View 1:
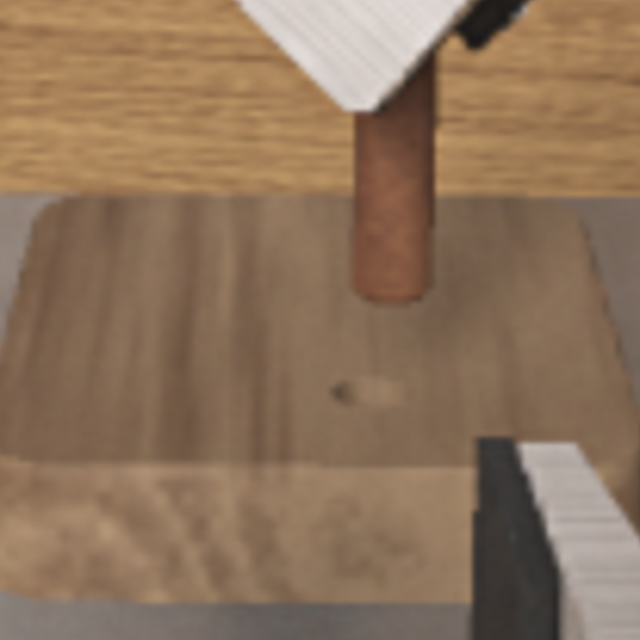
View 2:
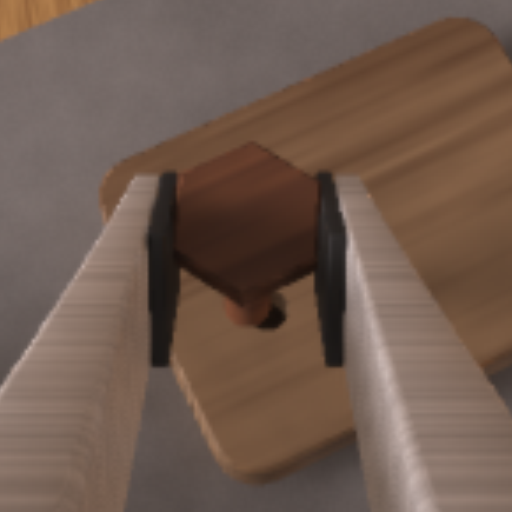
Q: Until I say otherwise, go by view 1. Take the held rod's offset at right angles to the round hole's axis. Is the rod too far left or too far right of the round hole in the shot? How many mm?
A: Right, 1.4 mm
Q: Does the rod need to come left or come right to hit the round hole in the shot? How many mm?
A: Left, 1.4 mm
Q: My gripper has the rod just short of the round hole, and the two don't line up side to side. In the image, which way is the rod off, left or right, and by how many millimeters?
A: Right, 1.4 mm
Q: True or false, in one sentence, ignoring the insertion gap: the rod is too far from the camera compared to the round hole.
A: False, it is not too far from the camera.
